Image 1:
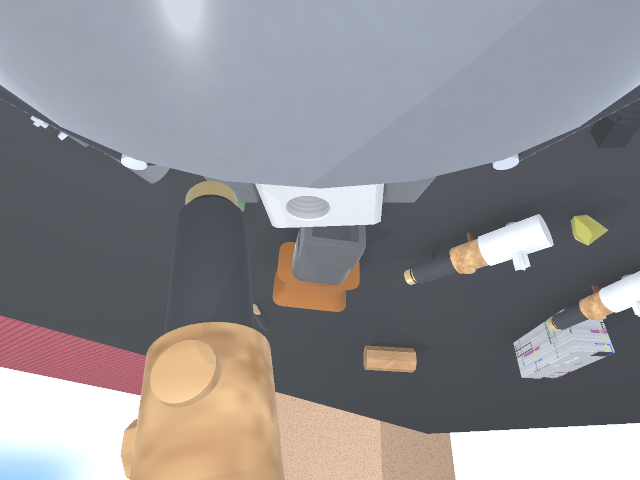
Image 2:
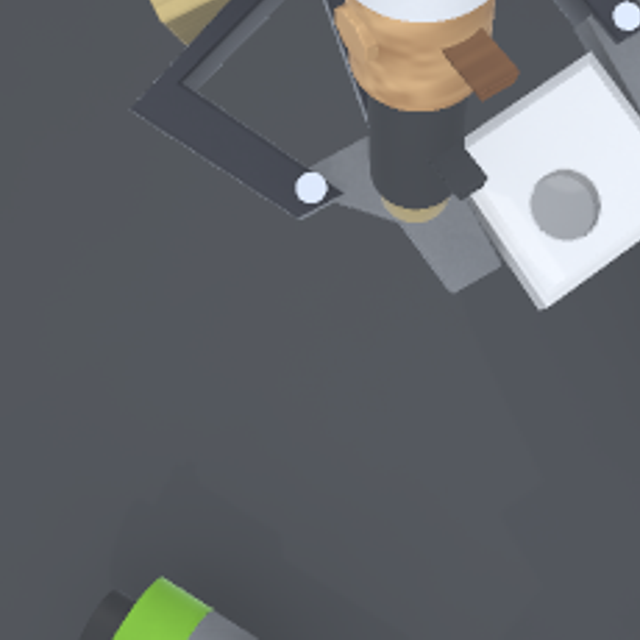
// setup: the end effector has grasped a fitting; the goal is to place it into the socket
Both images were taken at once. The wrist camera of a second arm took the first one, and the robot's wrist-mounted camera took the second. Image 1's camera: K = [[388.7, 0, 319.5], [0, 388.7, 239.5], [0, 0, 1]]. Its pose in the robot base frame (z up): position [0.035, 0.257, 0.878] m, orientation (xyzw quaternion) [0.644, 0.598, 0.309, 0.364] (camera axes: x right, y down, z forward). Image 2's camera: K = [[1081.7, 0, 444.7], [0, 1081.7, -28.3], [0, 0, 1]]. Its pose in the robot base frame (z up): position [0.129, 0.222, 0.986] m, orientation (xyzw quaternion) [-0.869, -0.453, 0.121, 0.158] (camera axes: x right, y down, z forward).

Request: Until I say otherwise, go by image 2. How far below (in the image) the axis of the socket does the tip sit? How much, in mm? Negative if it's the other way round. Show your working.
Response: Tip at (415, 192), socket at (566, 204)
Gap along the axis ≈ 5.5 mm
Pushed straight in, it lands at (416, 196)
Its miss has a component of 7.1 px toward the top of the picture
Scale that way ≈ 6.77 px/mm
Offset = 7.1 / 6.77 = 1.0 mm
=> -1.0
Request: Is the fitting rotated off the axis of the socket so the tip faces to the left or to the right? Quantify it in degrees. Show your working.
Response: Tip at (415, 192)
30 mm back along its center line: (418, 77)
If it were straight, that would be at (409, 160)
The difference has a component of 8.0 px to the right
At about 8.23 px/mm, that's 8.0 / 8.23 = 1.0 mm
Its rear end leans asin(1.0 / 30) = 2° that way, so its tip points to the left
=> 2° left
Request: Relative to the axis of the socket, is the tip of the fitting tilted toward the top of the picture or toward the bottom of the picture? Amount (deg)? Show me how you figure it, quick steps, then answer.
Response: Tip at (415, 192)
30 mm back along its center line: (418, 77)
If it were straight, that would be at (409, 160)
The difference has a component of 86.5 px toward the top of the picture
At about 8.16 px/mm, that's 86.5 / 8.16 = 10.6 mm
Its rear end leans asin(10.6 / 30) = 21° that way, so its tip points toward the bottom of the picture
=> 21° down
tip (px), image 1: (212, 200)
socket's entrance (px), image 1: (308, 208)
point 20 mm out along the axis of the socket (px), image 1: (305, 288)
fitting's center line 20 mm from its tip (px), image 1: (211, 274)
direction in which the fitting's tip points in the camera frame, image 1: [-0.19, -0.70, 0.69]
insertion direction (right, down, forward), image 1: [0.01, -0.89, 0.46]
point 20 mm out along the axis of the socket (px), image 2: (582, 186)
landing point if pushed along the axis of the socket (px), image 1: (215, 178)
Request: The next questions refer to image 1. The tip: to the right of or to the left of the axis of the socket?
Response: left
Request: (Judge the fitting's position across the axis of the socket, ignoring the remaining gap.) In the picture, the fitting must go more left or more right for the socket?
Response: More right
